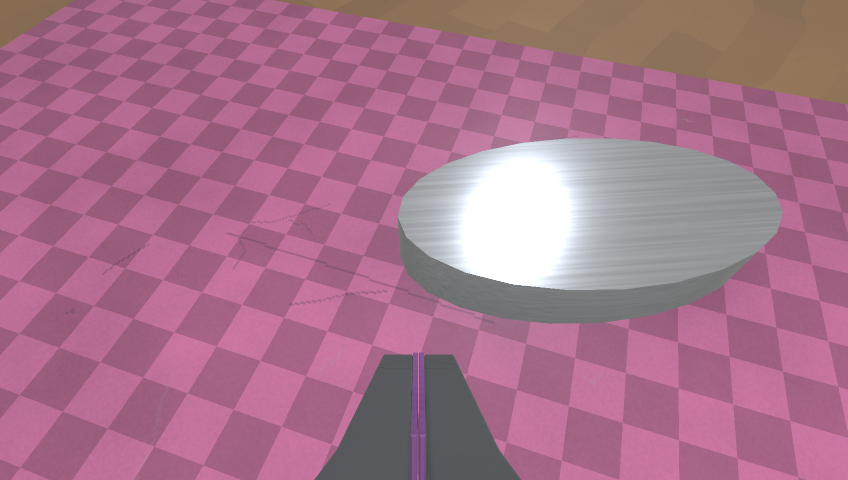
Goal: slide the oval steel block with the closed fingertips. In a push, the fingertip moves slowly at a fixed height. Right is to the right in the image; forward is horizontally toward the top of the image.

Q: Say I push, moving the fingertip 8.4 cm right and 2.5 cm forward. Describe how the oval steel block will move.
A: It slides along with almost no turn.
